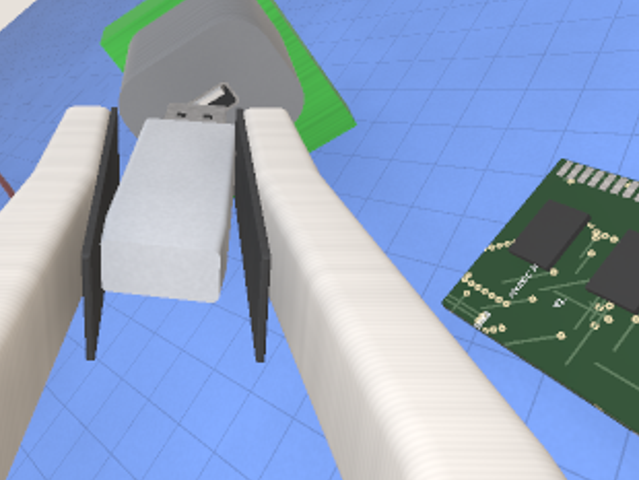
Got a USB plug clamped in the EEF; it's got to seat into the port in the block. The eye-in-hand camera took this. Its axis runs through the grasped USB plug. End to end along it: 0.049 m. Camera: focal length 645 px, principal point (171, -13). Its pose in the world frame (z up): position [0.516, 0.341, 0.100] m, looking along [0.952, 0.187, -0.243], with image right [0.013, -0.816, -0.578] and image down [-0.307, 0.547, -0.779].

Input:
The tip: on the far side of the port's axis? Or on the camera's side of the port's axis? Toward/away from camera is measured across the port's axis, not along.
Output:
Camera's side
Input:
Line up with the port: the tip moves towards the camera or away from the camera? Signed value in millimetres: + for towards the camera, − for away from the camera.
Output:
-1.6
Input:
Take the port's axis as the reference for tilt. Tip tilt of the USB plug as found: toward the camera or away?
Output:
As found, the tip is tilted 4° away from the camera.
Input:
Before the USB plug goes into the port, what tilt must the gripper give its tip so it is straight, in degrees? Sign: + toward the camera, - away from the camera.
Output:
+4°
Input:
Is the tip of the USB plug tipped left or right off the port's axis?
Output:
Right
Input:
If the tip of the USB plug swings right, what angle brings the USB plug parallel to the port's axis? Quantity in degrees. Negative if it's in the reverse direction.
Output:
-7
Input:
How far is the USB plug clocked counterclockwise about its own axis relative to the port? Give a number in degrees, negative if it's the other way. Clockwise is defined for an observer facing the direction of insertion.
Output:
-35
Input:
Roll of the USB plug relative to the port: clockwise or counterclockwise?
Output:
Clockwise
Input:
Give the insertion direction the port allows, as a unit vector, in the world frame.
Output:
[1.00, 0.00, 0.00]
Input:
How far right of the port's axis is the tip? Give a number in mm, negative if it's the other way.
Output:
-2.1
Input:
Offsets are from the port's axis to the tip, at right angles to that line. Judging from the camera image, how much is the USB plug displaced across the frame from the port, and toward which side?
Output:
2.1 mm toward the left
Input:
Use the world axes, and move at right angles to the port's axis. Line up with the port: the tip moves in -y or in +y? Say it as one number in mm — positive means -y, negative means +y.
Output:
1.0
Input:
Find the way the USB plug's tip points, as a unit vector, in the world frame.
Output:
[0.99, -0.07, -0.12]
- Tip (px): (197, 113)
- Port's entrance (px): (206, 107)
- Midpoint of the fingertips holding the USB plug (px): (176, 148)
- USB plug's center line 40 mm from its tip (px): (169, 229)
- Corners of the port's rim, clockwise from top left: (176, 113), (224, 83), (237, 101), (189, 130)
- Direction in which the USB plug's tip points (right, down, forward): [0.14, -0.25, 0.96]
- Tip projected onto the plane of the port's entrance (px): (196, 101)
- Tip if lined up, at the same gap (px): (208, 120)
